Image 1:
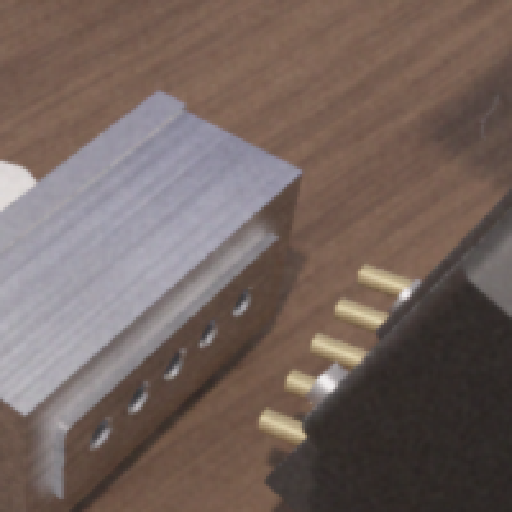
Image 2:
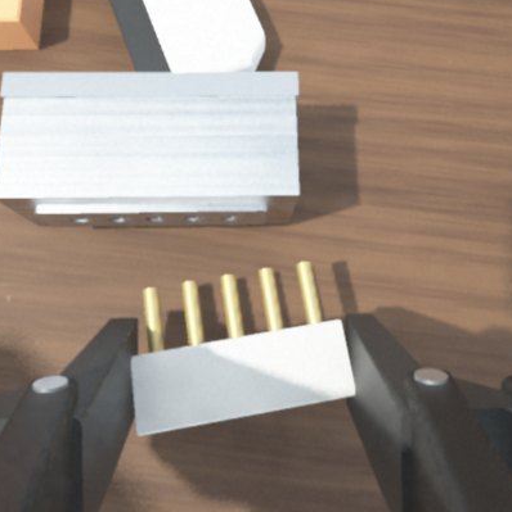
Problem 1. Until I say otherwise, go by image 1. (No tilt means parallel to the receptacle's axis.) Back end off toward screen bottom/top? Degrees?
Toward screen top, 9.2°
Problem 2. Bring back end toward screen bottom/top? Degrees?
Toward screen bottom, 9.2°
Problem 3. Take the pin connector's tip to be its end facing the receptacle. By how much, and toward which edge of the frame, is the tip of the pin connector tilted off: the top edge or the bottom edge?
9.2° toward the bottom edge
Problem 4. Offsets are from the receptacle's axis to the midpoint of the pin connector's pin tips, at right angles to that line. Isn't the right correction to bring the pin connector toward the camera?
Yes
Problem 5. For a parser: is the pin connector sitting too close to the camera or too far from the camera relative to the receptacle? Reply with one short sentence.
It is too far from the camera.
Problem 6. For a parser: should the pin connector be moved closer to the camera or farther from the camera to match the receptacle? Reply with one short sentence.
It should be moved closer to the camera.
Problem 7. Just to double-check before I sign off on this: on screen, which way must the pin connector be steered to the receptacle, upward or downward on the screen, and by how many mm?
Downward, 12.4 mm
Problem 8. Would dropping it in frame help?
Yes
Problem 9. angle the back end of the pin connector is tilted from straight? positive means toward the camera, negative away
-2.2°
